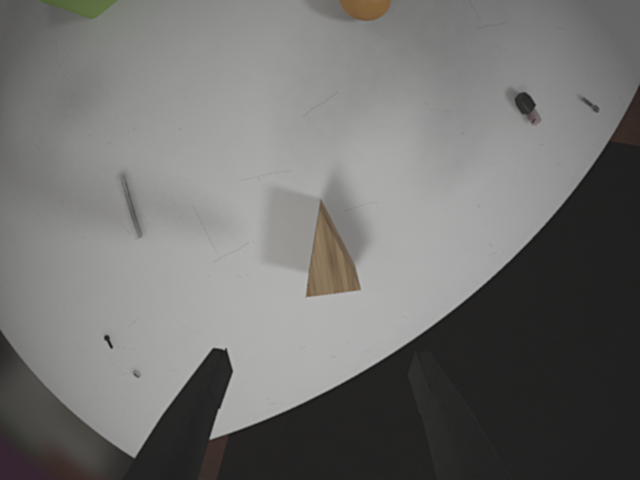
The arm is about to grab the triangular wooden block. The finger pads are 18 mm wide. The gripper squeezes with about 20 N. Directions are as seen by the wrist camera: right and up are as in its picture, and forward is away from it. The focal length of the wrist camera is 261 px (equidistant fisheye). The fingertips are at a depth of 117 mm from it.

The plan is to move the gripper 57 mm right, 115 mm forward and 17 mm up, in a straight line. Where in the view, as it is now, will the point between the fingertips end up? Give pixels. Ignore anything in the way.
[382, 289]

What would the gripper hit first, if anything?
The triangular wooden block

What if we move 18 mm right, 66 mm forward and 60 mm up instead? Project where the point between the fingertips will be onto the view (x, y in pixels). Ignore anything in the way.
[345, 242]

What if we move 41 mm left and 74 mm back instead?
[171, 466]
